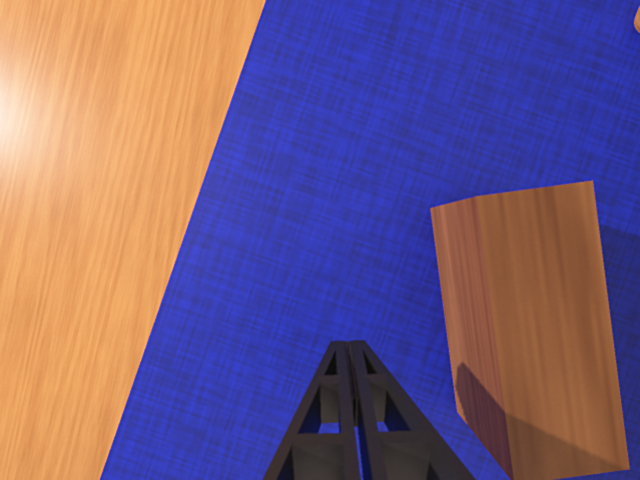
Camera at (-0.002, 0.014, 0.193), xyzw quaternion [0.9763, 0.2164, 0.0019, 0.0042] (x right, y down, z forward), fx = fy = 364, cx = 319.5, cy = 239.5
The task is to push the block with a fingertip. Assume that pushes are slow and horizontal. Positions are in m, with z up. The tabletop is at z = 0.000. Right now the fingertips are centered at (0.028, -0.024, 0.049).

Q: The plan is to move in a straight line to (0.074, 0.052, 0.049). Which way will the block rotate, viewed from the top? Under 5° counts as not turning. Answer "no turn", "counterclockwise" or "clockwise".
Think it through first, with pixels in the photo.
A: The push goes from (347, 354) to (533, 229).
In the photo, it goes mostly right.
The center of mass is at (513, 316). Projected to the push's height, it's at (540, 327).
The push's line passes above the center of mass.
Pushing right, above the center of mass, turns it clockwise.
Answer: clockwise
